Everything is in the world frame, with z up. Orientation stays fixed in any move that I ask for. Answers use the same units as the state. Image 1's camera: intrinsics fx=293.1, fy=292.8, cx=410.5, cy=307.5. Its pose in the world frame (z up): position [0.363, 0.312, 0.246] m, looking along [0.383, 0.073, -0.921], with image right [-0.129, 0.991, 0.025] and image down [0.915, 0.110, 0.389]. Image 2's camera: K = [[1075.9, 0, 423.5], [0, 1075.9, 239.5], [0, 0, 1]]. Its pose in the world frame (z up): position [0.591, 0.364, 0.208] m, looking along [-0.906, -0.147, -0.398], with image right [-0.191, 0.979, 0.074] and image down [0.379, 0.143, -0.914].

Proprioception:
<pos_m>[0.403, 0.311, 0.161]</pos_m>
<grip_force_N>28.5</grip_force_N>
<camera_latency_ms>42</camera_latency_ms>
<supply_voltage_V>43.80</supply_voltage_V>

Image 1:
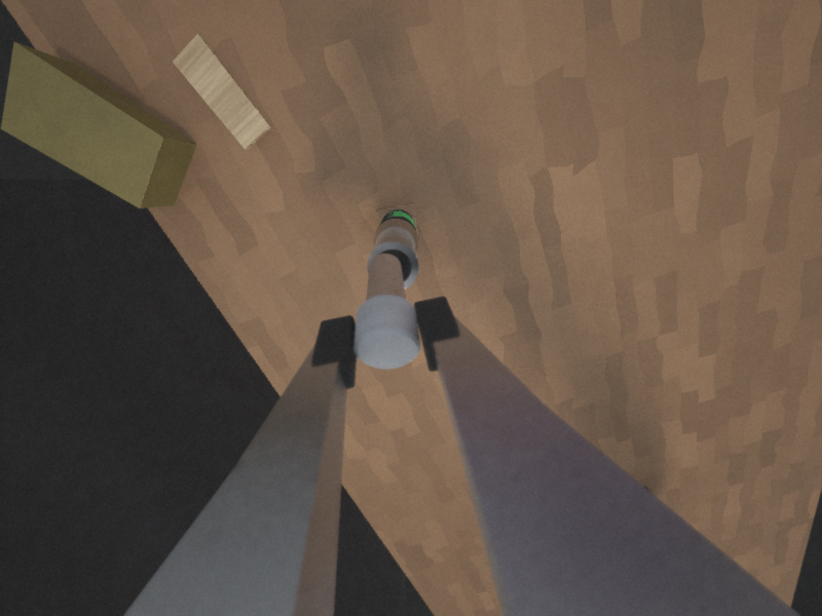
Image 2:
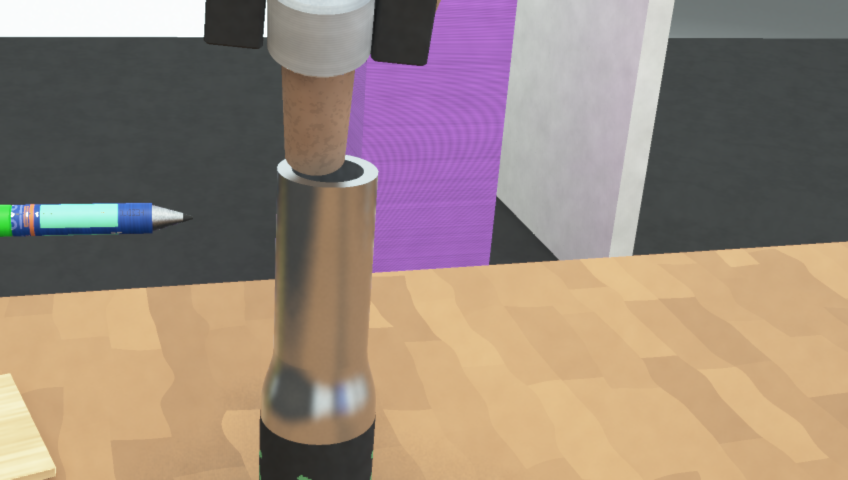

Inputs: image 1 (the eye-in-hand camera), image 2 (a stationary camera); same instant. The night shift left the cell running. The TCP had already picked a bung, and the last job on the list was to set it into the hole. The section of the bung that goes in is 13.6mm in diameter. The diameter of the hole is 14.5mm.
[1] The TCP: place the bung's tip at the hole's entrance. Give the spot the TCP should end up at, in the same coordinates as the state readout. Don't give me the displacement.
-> [0.404, 0.314, 0.159]
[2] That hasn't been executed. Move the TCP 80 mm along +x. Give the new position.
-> [0.483, 0.311, 0.161]
